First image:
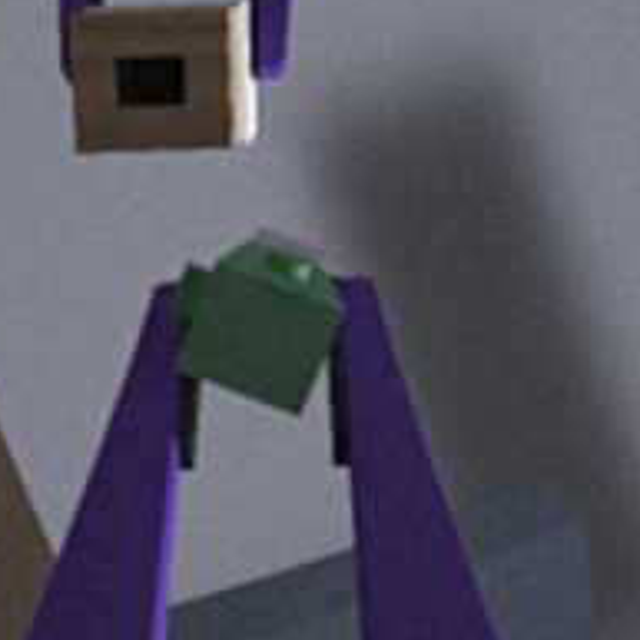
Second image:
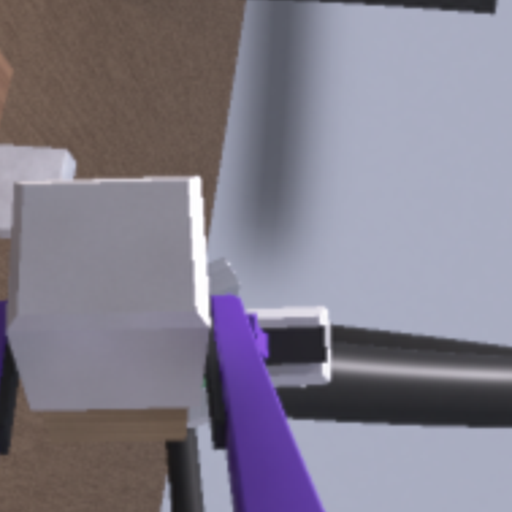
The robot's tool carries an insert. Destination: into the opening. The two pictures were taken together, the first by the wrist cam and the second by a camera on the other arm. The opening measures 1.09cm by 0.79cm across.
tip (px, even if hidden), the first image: (282, 259)
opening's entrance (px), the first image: (150, 81)
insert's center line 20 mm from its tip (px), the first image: (273, 289)
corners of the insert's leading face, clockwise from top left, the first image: (260, 226), (321, 250), (304, 292), (244, 268)
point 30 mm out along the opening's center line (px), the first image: (120, 92)
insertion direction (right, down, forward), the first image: [0.02, -0.15, 0.99]
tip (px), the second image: (211, 278)
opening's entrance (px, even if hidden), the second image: (118, 387)
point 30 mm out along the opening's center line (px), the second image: (122, 439)
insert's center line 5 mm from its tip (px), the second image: (208, 289)
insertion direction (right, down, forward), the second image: [-0.02, -0.53, -0.85]
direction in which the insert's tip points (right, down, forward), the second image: [0.02, -0.53, -0.85]
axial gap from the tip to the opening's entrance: 7.0 mm
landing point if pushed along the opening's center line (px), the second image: (213, 261)
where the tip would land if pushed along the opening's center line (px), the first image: (283, 250)
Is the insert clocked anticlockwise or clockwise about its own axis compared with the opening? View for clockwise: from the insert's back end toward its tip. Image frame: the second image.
clockwise
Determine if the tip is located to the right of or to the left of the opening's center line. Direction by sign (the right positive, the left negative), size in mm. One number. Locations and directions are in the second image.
17.7
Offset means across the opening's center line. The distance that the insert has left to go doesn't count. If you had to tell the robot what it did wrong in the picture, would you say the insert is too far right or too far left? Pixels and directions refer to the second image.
I'd say it's too far right.
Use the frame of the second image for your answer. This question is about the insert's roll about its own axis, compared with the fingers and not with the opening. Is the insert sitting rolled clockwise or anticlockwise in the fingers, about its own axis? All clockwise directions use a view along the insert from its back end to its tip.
clockwise
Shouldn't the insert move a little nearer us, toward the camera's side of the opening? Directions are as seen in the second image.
Yes
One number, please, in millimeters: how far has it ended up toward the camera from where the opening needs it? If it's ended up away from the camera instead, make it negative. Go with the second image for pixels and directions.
-28.2 mm
